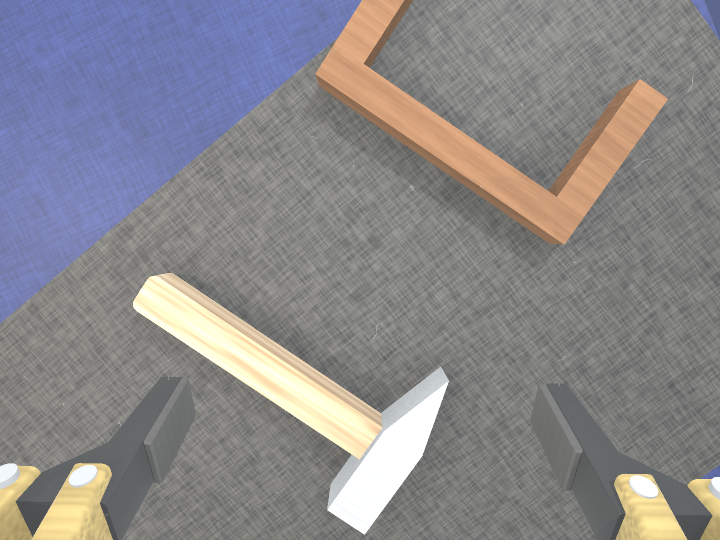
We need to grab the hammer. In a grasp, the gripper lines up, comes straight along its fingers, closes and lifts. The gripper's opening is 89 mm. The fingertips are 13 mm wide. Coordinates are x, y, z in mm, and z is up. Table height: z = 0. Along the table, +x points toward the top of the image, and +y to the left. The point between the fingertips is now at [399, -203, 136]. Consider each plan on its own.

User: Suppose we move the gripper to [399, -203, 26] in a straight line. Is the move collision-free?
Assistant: Yes.

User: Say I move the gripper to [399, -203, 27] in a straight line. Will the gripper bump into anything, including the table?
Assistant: No.
